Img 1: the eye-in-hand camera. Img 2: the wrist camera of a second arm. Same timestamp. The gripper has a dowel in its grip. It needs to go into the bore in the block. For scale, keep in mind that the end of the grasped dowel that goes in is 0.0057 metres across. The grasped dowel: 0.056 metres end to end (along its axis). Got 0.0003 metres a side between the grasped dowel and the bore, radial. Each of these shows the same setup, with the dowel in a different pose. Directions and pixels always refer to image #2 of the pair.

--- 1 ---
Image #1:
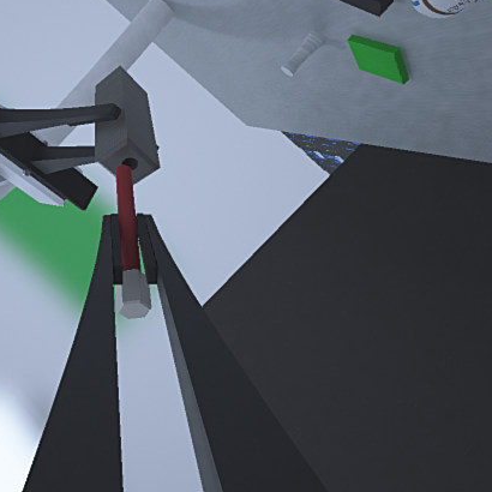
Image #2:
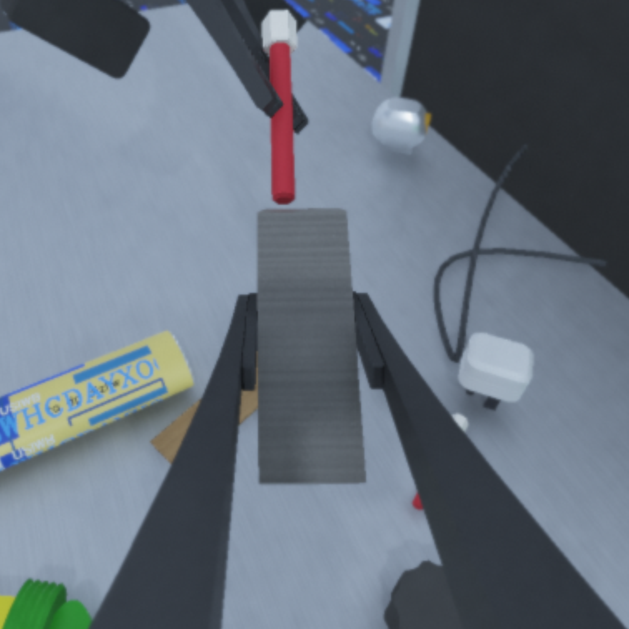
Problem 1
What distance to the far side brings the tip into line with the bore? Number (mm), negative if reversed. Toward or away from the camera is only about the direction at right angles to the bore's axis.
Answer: +0.8
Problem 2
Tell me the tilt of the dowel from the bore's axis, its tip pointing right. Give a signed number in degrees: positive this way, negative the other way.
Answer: 0
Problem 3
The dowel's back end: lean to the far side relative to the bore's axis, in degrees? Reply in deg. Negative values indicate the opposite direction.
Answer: 0
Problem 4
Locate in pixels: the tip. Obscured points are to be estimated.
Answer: (283, 201)

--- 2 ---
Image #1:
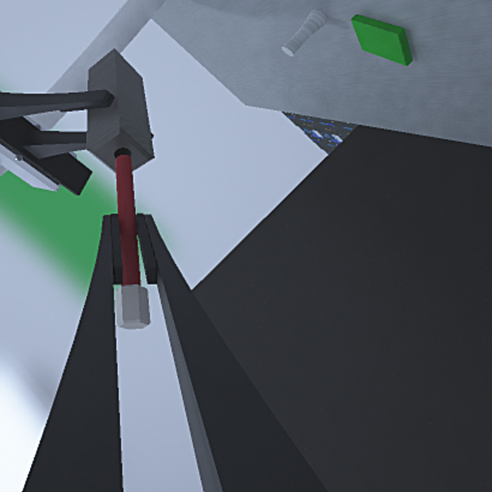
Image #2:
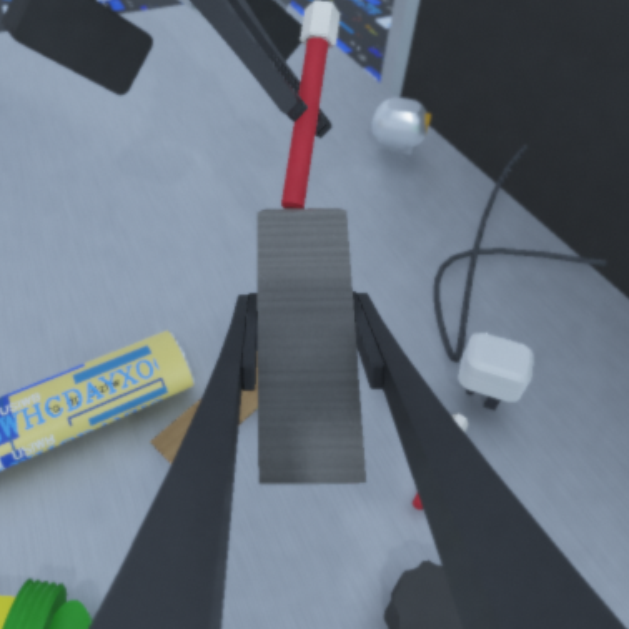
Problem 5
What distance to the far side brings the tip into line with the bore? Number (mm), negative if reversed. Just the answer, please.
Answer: -1.1
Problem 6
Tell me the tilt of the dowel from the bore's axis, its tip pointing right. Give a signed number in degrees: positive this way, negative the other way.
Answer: -10
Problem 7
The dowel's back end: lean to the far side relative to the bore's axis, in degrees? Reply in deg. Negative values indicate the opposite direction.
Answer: -8
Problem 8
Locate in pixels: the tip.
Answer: (292, 209)

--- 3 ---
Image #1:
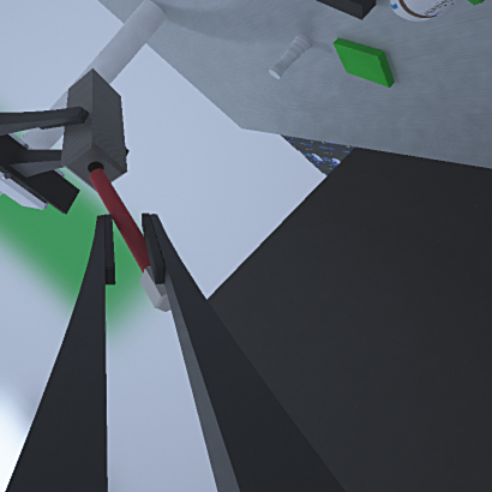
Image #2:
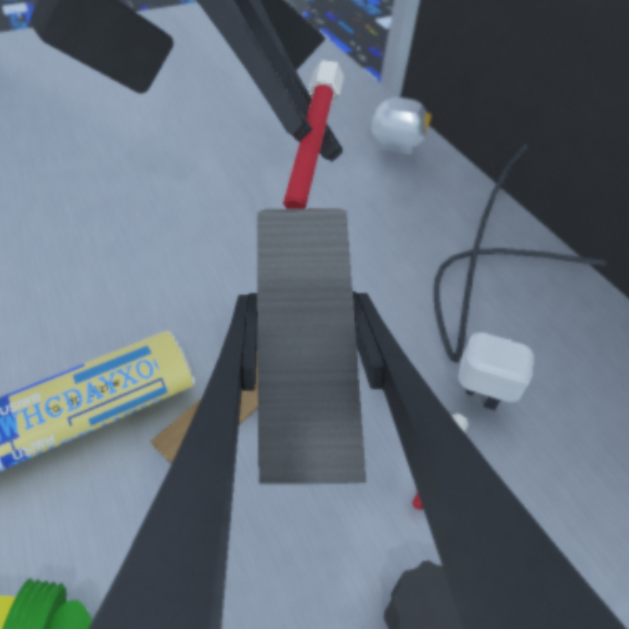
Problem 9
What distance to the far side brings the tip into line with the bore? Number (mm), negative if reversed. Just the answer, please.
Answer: -0.9
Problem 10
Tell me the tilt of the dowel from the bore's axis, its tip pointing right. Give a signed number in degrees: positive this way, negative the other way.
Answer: -12
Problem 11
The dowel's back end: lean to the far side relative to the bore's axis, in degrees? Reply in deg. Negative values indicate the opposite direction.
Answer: +17
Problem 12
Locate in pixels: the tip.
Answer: (294, 206)

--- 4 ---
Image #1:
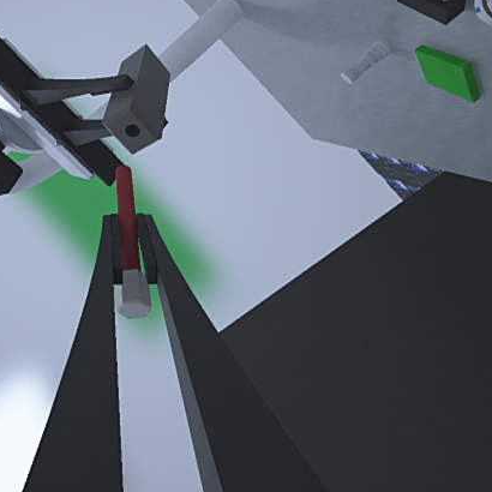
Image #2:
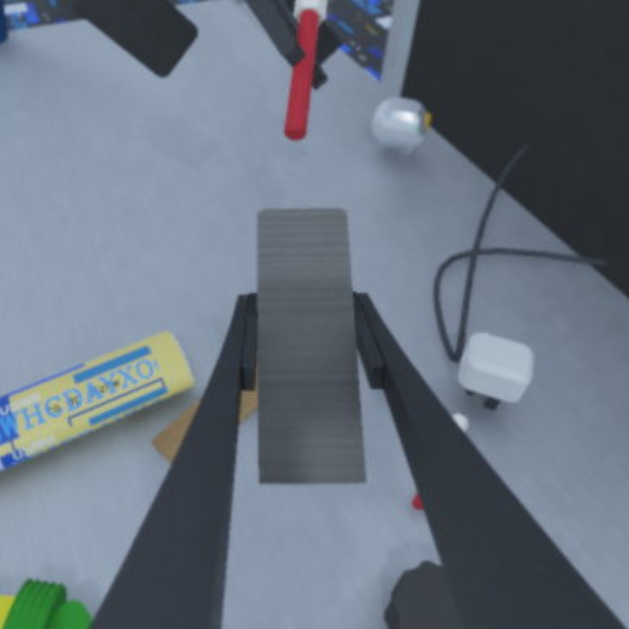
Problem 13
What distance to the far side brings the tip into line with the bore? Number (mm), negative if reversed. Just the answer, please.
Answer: +0.1
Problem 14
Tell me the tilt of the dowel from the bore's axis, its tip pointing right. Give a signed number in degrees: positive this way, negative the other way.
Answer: -7
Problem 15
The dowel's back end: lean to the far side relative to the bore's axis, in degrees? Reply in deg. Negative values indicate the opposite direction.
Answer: +9
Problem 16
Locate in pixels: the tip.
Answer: (294, 135)

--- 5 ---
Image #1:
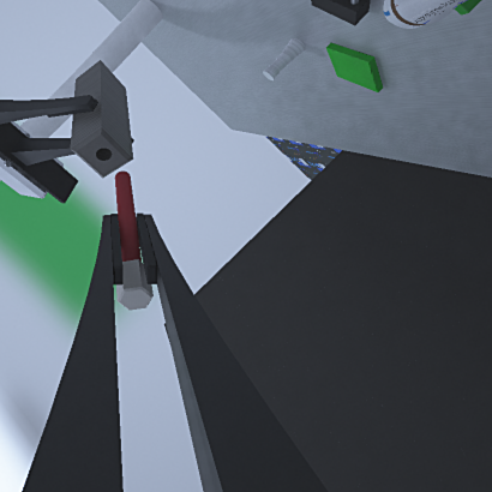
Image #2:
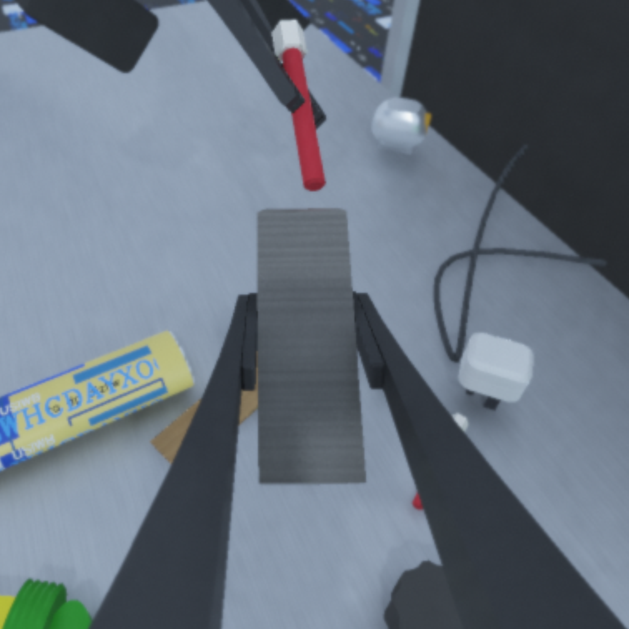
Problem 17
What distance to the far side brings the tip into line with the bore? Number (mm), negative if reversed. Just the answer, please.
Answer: -5.0
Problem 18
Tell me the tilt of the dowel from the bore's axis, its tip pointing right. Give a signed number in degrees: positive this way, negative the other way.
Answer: +6
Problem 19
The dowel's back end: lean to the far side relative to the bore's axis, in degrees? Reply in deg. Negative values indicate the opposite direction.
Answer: +5
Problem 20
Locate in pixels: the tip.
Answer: (315, 186)
